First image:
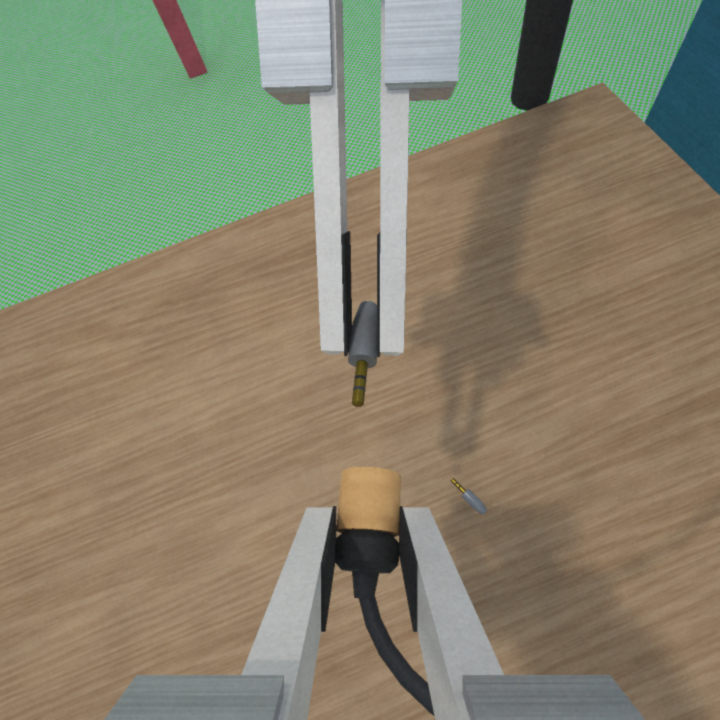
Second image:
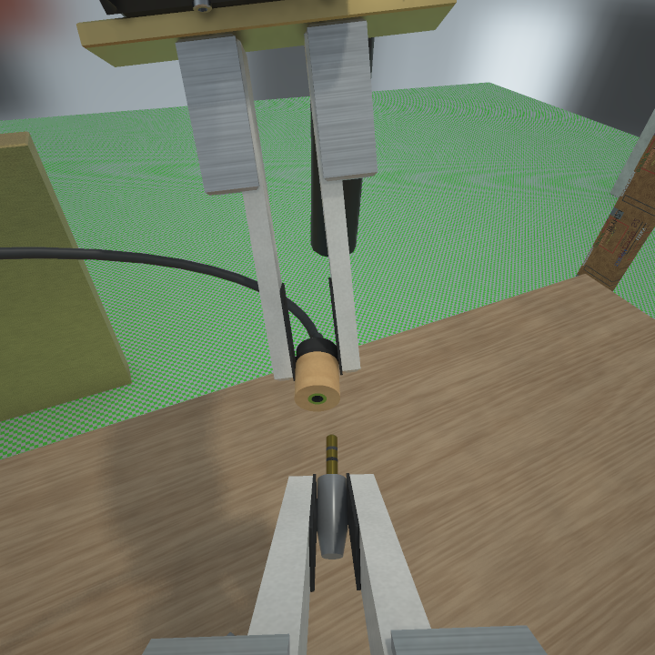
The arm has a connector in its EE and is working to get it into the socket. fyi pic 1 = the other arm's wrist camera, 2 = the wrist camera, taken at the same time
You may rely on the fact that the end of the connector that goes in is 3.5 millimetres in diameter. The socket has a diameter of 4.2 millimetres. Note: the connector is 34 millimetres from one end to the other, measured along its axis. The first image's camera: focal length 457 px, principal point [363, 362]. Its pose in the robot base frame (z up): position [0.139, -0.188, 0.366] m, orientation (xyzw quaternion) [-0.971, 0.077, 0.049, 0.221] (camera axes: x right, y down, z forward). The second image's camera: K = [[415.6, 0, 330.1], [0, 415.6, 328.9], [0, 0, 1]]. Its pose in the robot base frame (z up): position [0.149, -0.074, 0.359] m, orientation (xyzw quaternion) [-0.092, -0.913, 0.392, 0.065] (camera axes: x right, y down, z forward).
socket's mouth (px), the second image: [317, 398]
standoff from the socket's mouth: 17.9 mm
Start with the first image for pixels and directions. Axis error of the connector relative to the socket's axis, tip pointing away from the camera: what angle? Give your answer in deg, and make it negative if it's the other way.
-1
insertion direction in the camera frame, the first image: [-0.07, 0.89, -0.46]
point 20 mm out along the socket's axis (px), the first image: [375, 406]
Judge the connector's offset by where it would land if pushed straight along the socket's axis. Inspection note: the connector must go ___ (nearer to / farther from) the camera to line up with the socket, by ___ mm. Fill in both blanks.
Farther from, 4.9 mm
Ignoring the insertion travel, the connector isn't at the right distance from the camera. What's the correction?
Move it farther from the camera.
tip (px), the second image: [331, 436]
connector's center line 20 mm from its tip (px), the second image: [332, 501]
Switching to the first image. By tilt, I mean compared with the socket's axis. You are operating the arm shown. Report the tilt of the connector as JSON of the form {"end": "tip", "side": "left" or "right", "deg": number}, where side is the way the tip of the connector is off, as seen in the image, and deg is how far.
{"end": "tip", "side": "left", "deg": 2}
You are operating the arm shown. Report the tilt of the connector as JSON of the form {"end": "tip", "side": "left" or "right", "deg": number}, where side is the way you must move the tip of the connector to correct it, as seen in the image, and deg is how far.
{"end": "tip", "side": "right", "deg": 2}
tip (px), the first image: [357, 405]
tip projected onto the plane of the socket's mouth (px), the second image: [330, 389]
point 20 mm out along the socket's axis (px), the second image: [317, 451]
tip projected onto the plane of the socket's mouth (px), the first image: [352, 468]
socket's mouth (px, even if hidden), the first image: [371, 474]
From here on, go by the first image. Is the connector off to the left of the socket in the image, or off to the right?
It's off to the left.
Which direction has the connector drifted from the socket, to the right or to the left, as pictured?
It has drifted to the left.
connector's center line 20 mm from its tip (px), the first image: [364, 344]
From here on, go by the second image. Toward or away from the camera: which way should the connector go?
Away from the camera
